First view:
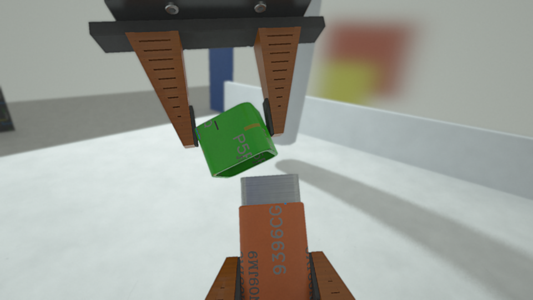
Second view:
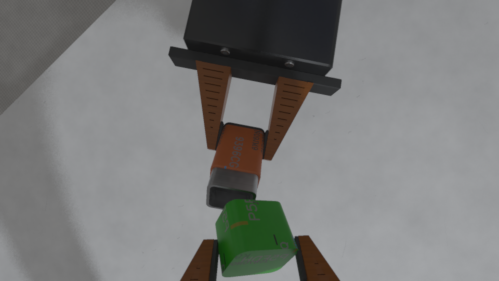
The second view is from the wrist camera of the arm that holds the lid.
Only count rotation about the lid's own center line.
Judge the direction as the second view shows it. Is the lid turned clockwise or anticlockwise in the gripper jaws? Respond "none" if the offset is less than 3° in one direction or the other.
Clockwise

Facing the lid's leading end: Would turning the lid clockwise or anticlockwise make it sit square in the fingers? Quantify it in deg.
Clockwise, 26°
